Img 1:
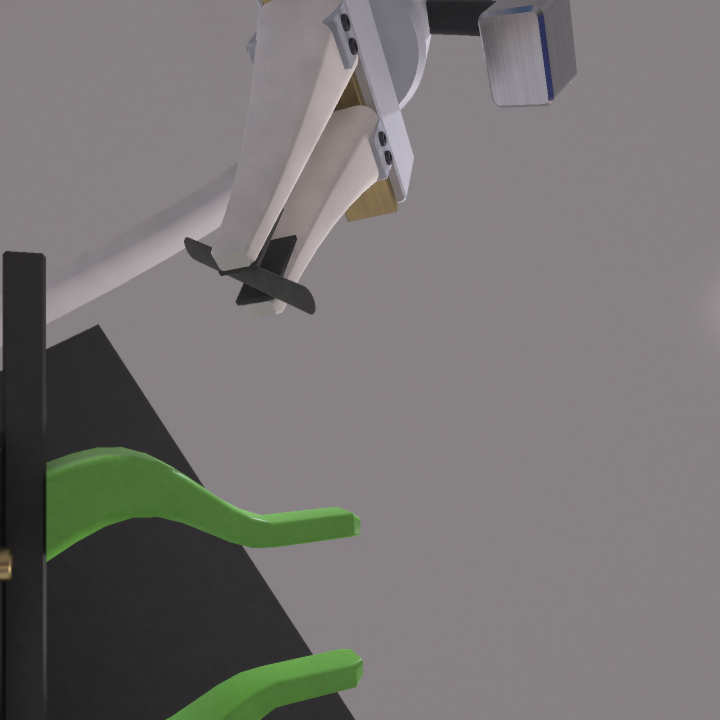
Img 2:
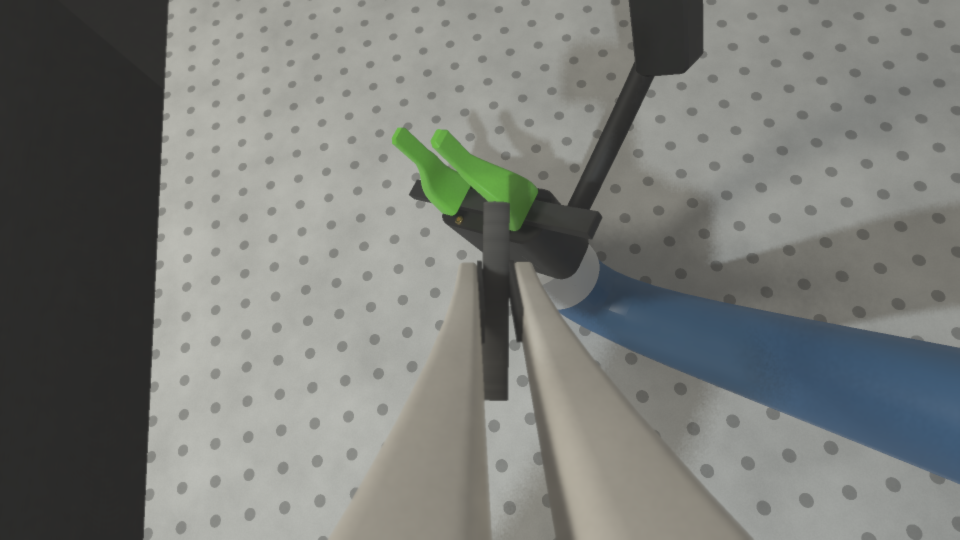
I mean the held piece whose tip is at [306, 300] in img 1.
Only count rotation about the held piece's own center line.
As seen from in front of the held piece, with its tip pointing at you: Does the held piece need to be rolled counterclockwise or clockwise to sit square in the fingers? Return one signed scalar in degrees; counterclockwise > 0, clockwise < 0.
0
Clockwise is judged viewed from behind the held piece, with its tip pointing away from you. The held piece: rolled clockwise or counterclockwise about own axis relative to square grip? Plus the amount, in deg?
0°
